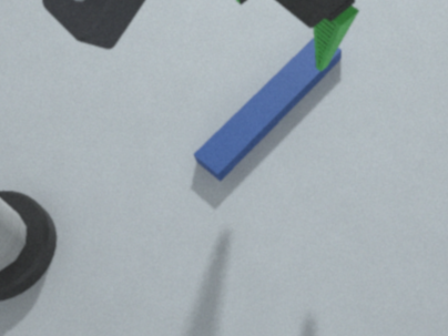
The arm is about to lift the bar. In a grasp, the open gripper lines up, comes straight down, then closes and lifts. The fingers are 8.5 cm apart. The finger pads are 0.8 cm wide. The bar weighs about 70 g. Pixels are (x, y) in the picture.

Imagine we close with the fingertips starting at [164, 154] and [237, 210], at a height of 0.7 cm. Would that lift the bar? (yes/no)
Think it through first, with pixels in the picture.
Way in: clear.
Between the pads: nothing. They close 0.9 cm to the side of it.
Answer: no
